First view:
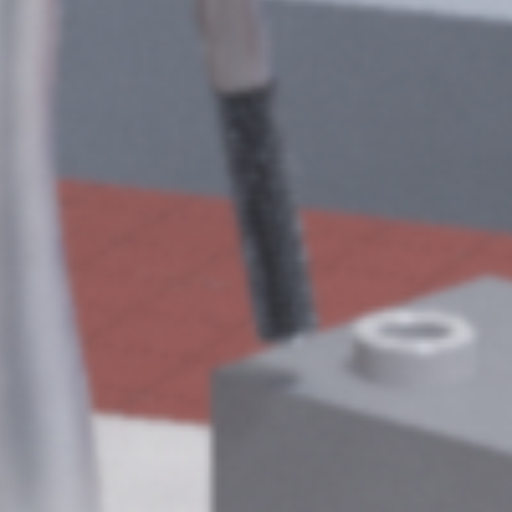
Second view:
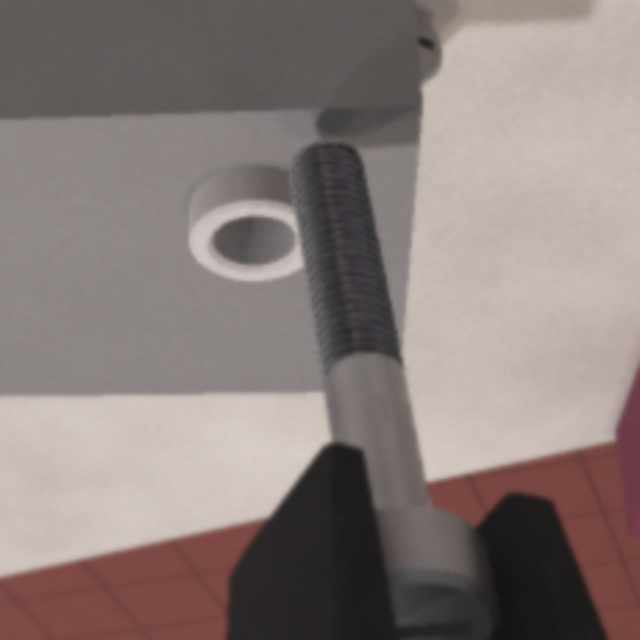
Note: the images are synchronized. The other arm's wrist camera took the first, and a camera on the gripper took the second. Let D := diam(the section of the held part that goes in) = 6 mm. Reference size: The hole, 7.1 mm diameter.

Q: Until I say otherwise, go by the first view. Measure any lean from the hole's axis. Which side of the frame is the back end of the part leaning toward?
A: Left
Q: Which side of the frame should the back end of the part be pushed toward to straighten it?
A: Right
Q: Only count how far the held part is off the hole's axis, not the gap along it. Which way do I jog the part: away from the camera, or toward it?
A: away
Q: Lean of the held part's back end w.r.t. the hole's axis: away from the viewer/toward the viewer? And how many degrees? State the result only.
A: toward, 5°
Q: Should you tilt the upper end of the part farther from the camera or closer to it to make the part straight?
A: farther
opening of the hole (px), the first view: (413, 327)
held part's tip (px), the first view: (288, 333)
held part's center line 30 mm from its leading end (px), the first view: (230, 7)
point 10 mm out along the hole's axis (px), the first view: (416, 219)
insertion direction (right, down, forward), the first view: [-0.02, 0.91, 0.42]
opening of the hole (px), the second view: (254, 244)
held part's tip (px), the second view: (325, 166)
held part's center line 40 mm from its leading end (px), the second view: (396, 564)
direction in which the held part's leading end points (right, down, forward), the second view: [0.00, -0.72, 0.69]
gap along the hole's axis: 0.7 mm
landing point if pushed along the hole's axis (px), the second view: (325, 159)
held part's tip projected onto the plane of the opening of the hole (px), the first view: (288, 340)
